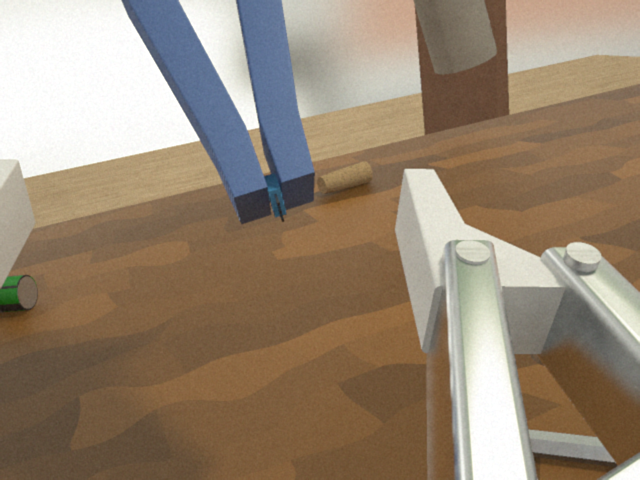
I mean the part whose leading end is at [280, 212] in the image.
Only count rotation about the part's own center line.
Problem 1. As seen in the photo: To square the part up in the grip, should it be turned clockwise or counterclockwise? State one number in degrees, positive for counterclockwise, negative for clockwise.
+1
